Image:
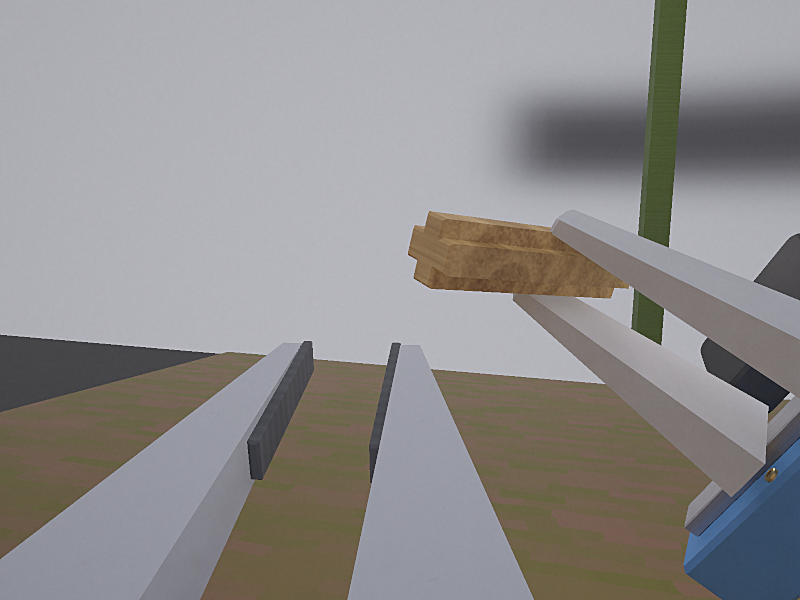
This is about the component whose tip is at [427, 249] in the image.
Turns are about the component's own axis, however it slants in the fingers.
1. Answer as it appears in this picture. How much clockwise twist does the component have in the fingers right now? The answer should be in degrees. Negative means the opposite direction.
-19

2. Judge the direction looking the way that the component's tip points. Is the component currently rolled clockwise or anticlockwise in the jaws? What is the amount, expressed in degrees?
clockwise, 19 degrees
